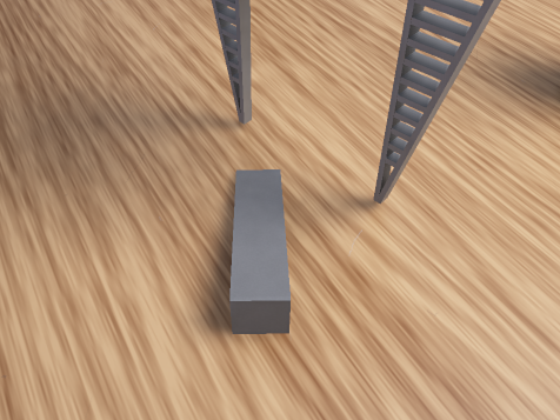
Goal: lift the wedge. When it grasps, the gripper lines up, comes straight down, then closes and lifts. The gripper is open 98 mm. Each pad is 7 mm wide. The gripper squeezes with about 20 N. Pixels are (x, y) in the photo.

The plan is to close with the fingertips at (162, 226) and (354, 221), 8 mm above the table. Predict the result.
It's held firmly, and lifts cleanly.
